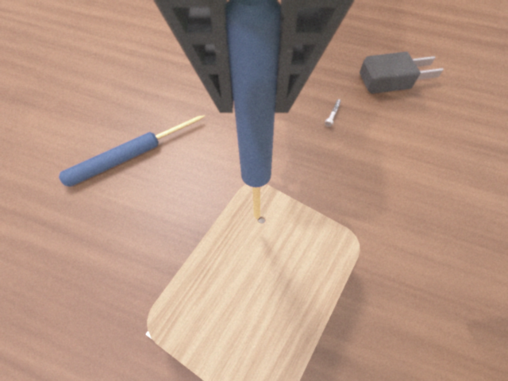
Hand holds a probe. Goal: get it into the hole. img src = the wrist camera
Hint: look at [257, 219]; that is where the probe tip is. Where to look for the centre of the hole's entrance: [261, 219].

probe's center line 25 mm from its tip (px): [256, 191]
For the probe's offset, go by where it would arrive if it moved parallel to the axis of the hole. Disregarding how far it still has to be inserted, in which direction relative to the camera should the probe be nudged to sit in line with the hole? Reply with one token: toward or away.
away
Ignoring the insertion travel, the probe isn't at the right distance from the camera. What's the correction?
Move it farther from the camera.
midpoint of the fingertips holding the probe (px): [254, 102]
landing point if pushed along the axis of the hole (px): [256, 225]
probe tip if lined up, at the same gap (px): [262, 212]
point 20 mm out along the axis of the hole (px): [262, 200]
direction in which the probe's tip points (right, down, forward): [0.02, 0.49, 0.87]
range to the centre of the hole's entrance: 14.4 cm
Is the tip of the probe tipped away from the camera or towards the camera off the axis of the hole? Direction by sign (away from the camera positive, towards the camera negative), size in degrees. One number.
-1
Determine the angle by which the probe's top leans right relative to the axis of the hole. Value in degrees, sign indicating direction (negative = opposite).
-1
